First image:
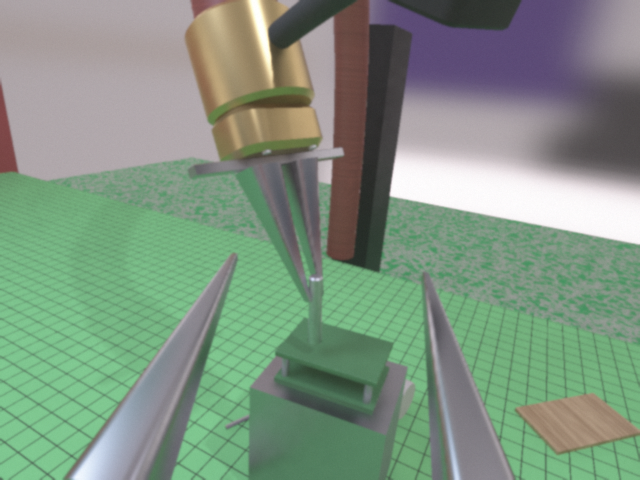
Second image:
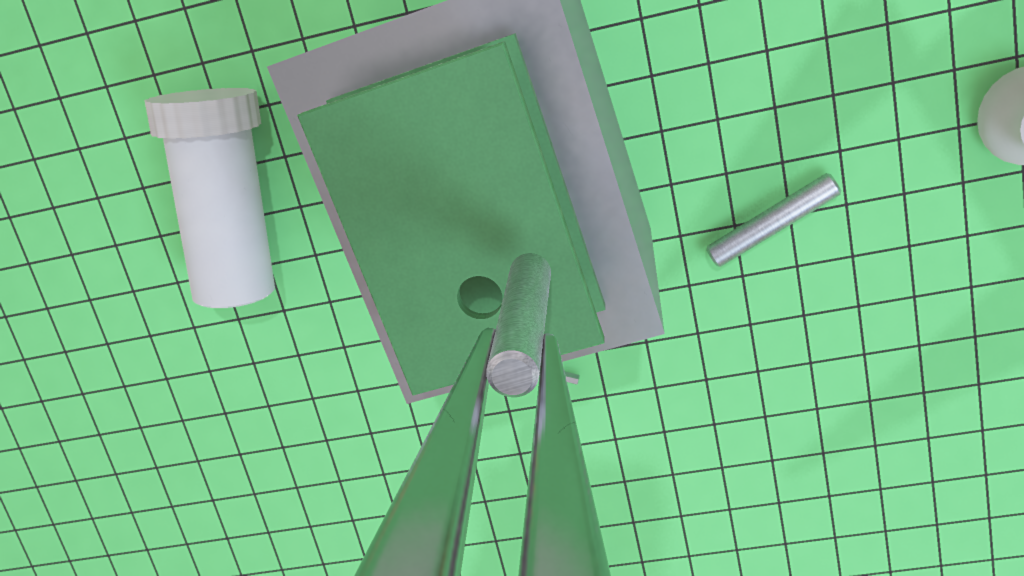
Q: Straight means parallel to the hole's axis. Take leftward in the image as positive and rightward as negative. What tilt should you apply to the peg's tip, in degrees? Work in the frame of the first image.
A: 3°

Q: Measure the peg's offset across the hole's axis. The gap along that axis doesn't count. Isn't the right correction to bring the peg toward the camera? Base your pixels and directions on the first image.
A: No

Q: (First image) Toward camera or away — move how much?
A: 15.2 mm away from the camera.
